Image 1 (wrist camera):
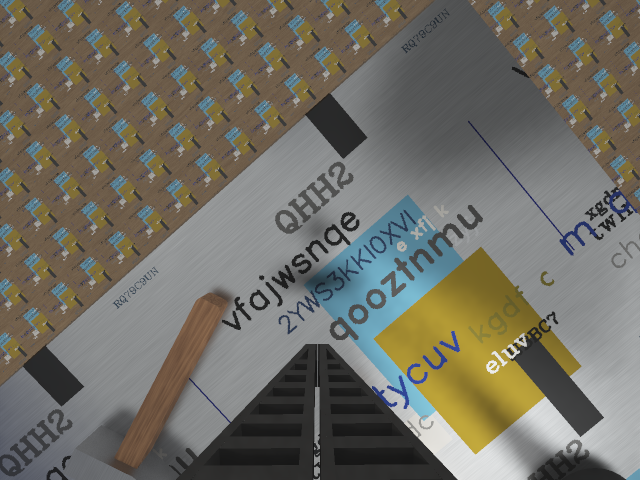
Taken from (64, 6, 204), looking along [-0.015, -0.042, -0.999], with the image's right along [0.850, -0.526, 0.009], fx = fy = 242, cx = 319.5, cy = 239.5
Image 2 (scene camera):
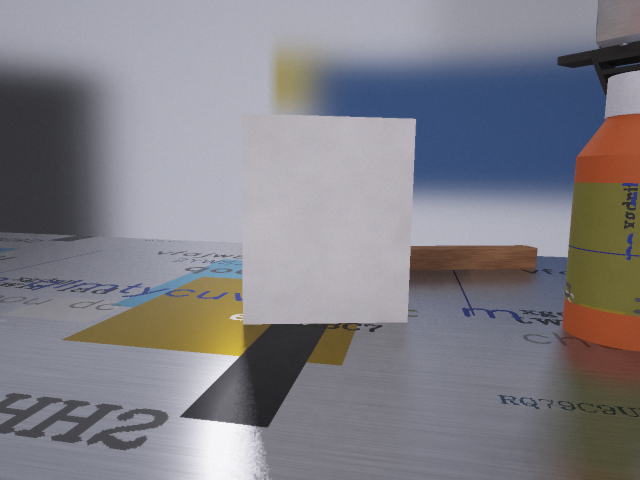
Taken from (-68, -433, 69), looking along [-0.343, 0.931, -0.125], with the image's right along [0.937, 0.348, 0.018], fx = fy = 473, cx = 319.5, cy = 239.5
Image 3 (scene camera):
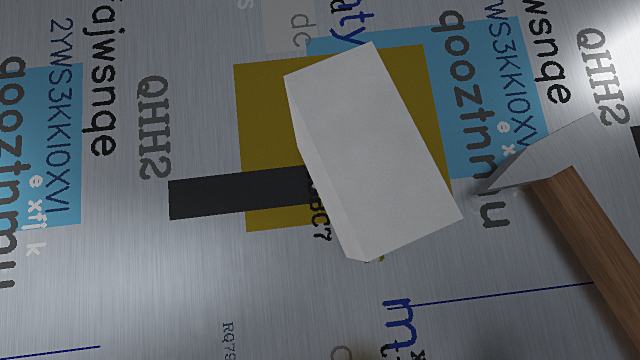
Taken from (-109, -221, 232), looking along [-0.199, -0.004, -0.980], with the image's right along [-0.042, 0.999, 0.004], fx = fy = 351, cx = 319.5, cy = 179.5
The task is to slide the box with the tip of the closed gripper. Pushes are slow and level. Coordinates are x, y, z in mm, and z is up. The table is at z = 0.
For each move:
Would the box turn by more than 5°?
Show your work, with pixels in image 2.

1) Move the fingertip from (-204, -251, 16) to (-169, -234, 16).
Center of mass: (324, 219)
Path: (181, 292) to (264, 292)
Looking along the push, its line passes 20 mm right of the center of mass.
Pushing on the right turns it counterclockwise.
Answer: Yes
